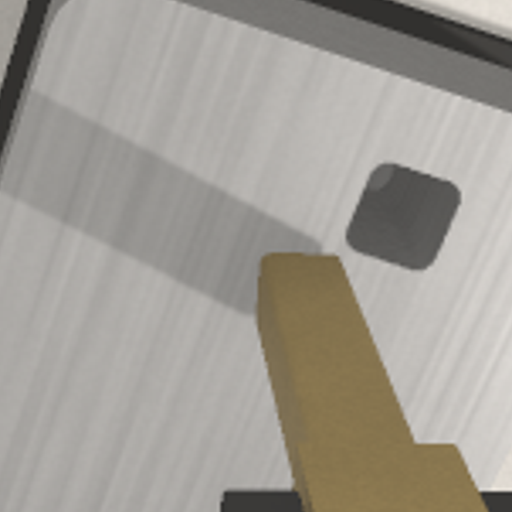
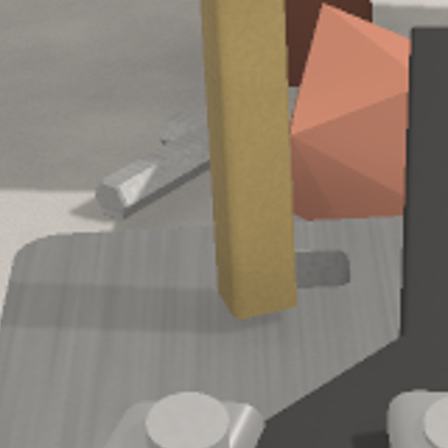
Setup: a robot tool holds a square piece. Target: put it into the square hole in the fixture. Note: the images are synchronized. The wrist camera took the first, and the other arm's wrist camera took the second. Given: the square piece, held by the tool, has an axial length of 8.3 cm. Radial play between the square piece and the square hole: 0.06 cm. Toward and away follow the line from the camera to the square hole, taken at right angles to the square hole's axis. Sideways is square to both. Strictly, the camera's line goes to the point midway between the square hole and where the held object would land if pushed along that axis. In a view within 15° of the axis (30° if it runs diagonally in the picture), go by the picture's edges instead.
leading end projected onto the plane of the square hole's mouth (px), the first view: (296, 286)
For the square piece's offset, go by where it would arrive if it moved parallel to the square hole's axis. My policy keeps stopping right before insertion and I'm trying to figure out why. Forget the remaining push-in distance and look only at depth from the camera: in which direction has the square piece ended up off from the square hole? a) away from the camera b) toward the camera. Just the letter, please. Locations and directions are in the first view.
a
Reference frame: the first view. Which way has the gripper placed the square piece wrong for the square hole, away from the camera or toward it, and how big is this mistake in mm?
Away from the camera, 2.3 mm.
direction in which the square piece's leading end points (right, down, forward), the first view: [0.07, -0.42, 0.91]
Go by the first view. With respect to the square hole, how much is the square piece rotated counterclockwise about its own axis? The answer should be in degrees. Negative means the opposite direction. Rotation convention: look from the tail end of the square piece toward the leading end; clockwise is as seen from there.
18
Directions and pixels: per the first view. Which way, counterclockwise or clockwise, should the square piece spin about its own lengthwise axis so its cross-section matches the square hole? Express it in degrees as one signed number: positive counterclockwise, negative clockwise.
-18
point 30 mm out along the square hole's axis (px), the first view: (451, 303)
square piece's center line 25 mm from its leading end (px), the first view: (323, 371)
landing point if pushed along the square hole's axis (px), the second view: (257, 312)
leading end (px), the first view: (298, 292)
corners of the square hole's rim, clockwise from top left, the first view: (377, 158), (466, 188), (427, 274), (341, 246)
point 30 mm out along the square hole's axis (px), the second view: (305, 80)
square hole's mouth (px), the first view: (403, 217)
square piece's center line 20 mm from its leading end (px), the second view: (250, 168)
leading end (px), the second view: (257, 297)
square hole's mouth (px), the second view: (312, 268)
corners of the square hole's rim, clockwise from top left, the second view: (275, 252), (346, 248), (351, 285), (277, 288)
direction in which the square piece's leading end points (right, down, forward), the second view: [0.04, 0.93, 0.38]
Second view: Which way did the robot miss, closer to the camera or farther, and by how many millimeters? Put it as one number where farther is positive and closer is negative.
-11.4 mm
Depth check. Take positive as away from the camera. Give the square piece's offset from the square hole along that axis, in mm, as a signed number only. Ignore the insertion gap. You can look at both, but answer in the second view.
-11.4
